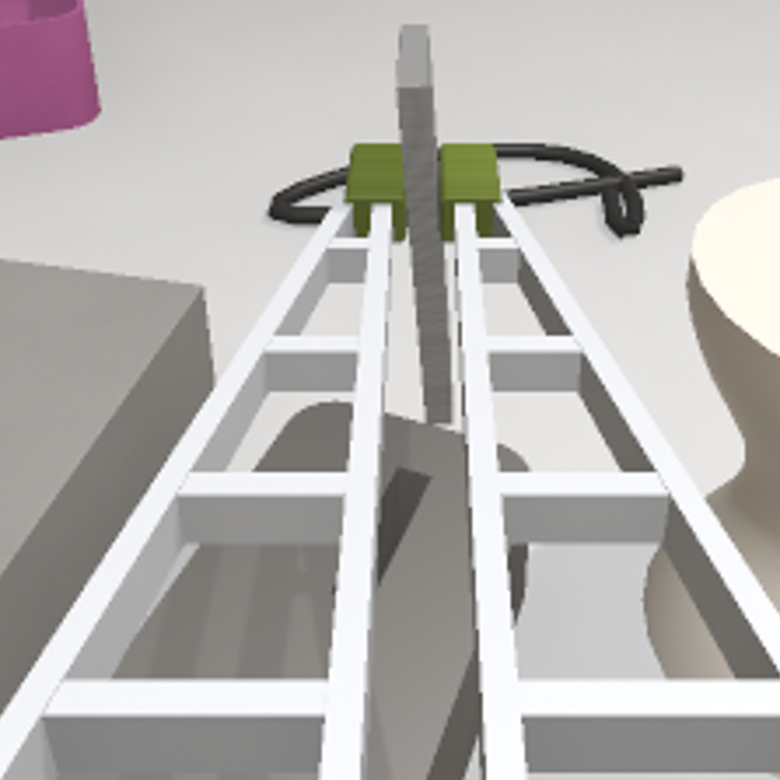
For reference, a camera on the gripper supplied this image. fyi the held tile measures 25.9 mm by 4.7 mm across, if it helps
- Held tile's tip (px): [438, 375]
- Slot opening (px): [384, 530]
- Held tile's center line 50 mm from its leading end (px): [418, 123]
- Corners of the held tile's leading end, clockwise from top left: [425, 331], [450, 330], [453, 424], [425, 426]
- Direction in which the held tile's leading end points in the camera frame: [0.07, 0.90, 0.43]
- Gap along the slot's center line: 14.2 mm
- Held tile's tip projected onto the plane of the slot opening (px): [438, 434]
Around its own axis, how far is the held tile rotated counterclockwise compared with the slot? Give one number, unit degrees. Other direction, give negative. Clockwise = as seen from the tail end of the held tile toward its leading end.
21
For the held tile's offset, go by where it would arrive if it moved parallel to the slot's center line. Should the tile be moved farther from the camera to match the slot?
No
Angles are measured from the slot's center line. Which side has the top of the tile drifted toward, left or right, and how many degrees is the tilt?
Left, 4°
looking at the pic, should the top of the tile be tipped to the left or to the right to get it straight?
right
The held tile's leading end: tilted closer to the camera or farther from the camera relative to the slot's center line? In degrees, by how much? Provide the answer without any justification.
Closer, 1°
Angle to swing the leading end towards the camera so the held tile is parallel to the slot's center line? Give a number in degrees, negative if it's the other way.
-1
